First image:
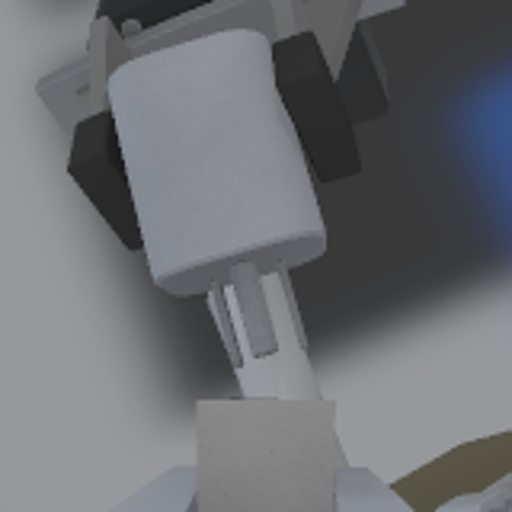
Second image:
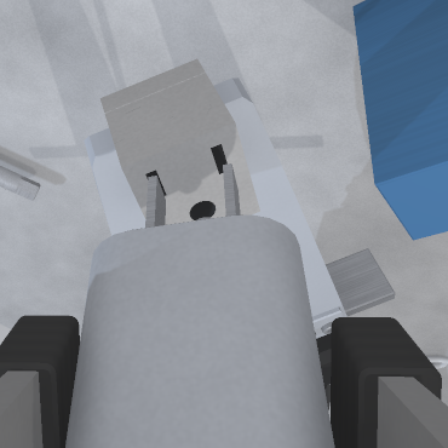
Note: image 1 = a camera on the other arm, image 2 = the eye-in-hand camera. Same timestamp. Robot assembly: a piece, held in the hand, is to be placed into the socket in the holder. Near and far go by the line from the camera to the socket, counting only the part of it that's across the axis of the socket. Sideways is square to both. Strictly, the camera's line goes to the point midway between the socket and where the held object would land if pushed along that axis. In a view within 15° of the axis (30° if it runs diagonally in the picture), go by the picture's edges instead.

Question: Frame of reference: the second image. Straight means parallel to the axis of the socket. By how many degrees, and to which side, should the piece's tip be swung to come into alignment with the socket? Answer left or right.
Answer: 15.9 degrees, left
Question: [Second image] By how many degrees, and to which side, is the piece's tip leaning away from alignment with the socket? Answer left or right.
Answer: 15.9 degrees, right
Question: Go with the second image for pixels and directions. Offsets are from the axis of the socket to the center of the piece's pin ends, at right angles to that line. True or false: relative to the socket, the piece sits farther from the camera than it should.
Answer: False
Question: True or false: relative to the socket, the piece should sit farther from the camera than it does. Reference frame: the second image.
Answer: True
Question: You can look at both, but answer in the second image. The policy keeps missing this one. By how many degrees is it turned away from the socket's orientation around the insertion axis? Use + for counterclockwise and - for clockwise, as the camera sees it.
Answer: -2.4°
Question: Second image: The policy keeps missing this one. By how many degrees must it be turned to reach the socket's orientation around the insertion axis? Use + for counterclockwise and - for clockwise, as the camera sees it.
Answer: 2.4°
